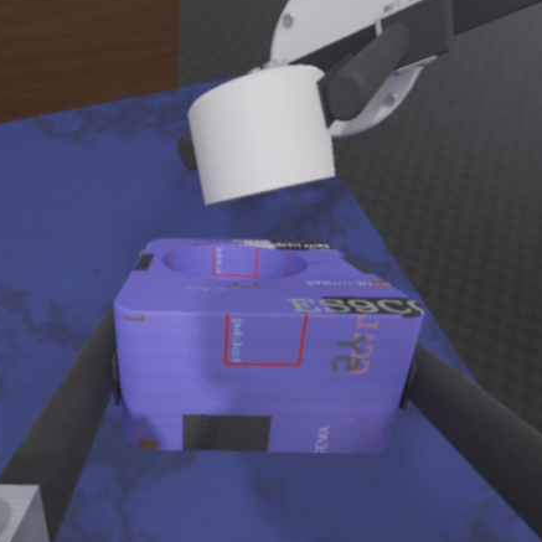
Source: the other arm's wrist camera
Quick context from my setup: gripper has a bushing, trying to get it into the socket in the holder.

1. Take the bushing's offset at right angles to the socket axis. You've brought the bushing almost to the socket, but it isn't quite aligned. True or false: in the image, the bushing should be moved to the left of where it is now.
True
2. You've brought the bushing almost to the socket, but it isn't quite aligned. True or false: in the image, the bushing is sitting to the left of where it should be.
False
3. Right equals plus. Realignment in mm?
-8 mm
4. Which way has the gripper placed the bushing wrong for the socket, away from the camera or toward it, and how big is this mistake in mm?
Away from the camera, 16 mm.
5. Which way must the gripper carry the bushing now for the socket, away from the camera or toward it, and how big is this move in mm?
Toward the camera, 16 mm.
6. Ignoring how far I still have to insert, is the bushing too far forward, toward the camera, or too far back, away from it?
It's too far back.
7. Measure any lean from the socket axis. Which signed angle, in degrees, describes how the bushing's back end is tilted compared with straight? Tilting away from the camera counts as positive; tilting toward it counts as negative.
+6°
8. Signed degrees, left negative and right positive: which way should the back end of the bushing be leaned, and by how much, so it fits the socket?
+14°
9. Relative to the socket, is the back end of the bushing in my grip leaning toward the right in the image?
No
